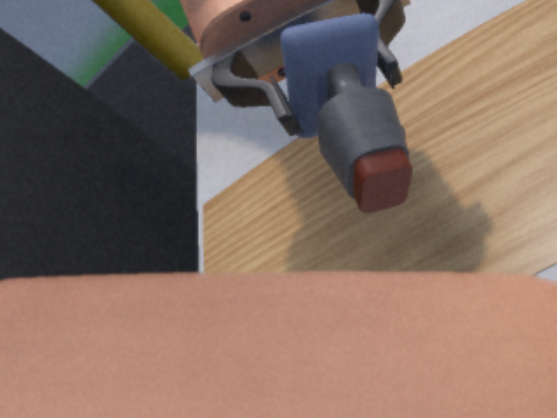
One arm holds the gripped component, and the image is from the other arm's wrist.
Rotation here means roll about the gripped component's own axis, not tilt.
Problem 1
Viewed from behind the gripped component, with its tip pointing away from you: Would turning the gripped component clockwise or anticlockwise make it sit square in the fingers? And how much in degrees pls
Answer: Clockwise, 18°

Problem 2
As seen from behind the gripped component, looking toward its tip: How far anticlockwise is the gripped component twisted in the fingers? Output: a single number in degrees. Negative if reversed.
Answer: 18
